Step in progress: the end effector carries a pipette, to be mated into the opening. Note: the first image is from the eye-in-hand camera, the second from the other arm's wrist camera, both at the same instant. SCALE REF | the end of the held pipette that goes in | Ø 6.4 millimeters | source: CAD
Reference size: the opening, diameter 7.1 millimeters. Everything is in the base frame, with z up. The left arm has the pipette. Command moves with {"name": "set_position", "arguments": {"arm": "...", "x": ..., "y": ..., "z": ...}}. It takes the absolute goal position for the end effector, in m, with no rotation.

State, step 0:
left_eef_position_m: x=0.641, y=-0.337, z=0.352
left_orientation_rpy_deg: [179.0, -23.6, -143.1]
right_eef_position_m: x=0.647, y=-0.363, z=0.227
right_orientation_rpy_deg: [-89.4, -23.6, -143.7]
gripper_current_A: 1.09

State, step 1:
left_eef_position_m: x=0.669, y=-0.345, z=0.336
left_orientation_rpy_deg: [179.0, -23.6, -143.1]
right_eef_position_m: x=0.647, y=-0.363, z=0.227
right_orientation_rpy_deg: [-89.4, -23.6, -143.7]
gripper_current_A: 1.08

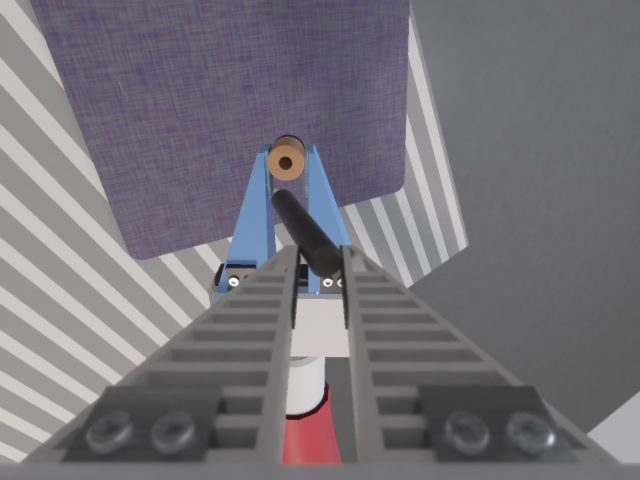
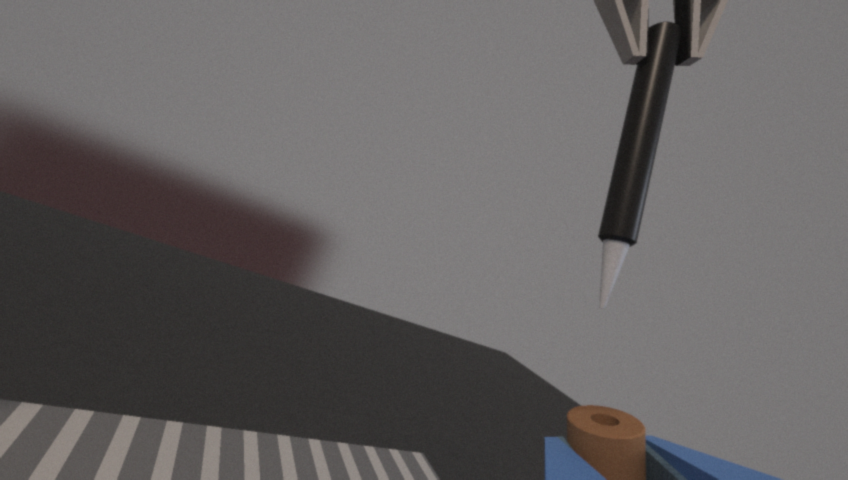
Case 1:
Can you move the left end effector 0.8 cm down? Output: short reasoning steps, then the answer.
Now at x=0.669, y=-0.345, z=0.336
Move by x=0.000, y=0.000, z=-0.008
x: 0.669 + 0.000 = 0.669
y: -0.345 + 0.000 = -0.345
z: 0.336 - 0.008 = 0.328
Answer: {"name": "set_position", "arguments": {"arm": "left", "x": 0.669, "y": -0.345, "z": 0.328}}
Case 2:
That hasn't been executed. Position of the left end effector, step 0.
x=0.641, y=-0.337, z=0.352
